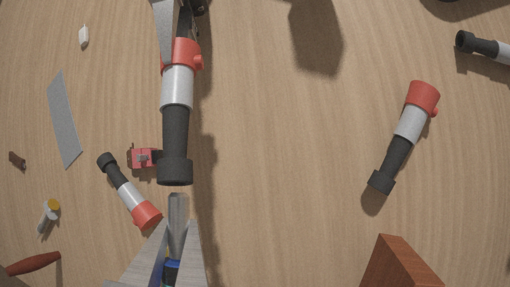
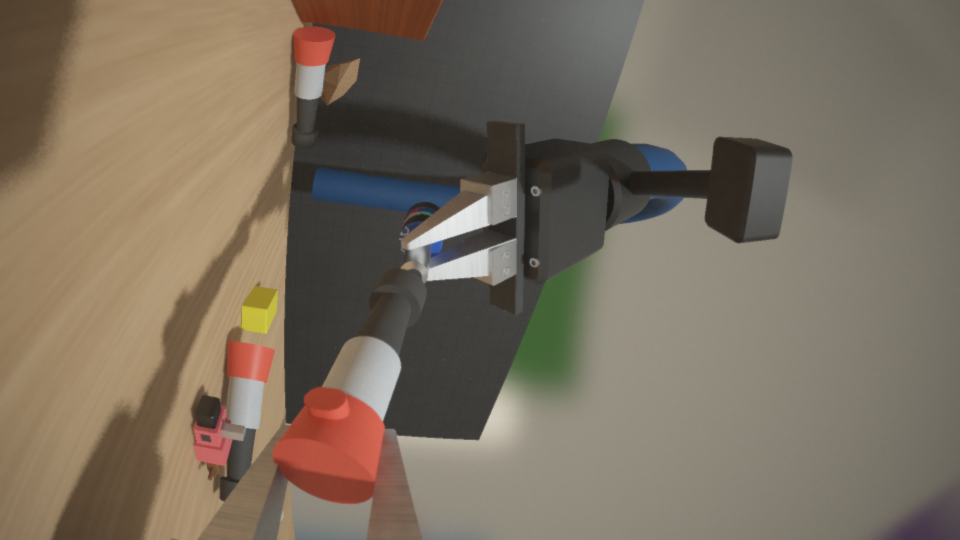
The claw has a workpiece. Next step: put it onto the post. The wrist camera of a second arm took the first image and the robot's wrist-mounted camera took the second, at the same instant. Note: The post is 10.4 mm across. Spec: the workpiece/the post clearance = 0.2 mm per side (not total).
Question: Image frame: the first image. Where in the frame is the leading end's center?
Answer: (174, 183)

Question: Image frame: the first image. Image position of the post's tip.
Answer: (178, 192)

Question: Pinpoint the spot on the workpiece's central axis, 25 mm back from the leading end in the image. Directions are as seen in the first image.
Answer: (175, 134)

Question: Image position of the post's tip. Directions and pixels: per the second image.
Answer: (413, 276)

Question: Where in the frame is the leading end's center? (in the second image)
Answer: (402, 290)

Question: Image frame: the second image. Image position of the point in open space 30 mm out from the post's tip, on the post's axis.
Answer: (404, 321)

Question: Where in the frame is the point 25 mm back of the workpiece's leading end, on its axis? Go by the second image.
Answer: (382, 333)

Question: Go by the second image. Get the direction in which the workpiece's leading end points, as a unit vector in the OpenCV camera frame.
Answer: [0.12, -0.49, 0.86]

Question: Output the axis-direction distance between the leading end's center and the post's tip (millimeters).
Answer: 3.9

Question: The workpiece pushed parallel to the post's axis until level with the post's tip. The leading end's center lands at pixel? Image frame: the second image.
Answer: (403, 284)

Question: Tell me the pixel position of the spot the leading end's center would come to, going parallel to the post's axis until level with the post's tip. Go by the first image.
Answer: (174, 191)

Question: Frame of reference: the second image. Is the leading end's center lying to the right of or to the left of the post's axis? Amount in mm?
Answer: 2.8 mm left

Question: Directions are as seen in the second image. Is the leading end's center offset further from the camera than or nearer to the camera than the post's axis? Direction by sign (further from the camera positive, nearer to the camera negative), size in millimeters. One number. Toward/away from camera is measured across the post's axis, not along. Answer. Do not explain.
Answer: 4.0

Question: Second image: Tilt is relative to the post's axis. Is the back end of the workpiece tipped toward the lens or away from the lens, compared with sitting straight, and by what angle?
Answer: Away from the lens, 6°

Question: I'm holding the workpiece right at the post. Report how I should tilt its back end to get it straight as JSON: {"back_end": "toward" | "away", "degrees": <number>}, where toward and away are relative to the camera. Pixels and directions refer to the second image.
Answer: {"back_end": "toward", "degrees": 6}

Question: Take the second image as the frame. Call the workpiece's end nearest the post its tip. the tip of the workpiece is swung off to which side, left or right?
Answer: right

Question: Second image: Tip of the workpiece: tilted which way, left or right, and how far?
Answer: 6° to the right

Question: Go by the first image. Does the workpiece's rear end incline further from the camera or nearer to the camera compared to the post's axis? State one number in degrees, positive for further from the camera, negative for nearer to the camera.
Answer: 9

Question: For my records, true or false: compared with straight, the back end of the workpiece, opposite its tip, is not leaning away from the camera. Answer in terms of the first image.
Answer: False
